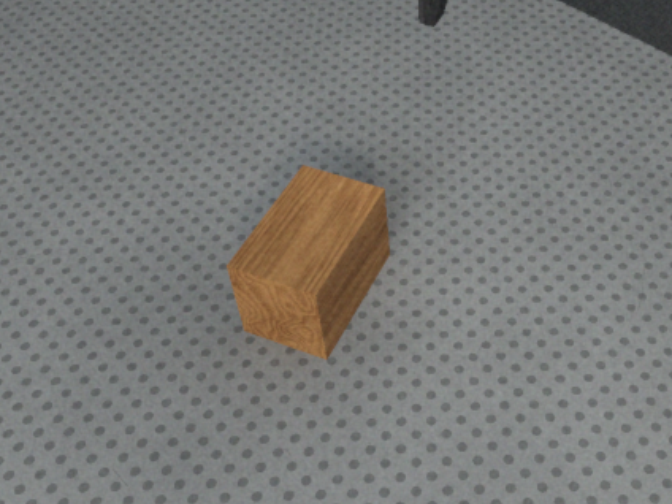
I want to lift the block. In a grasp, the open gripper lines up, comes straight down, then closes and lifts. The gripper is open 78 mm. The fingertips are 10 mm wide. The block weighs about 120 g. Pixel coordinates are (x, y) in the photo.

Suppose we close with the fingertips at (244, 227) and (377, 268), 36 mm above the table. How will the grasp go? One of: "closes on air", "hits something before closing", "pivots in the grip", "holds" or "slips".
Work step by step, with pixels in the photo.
Way in: clear.
The fingers overlap it by 18 mm from their tips.
Width at the pads: 48 mm
Once gripped, the pads press on it head-on.
Weight: about 120 g
Center of mass: (314, 259), 2 mm horizontally from the middle of where it's gripped
The pads can hold that.
Answer: holds
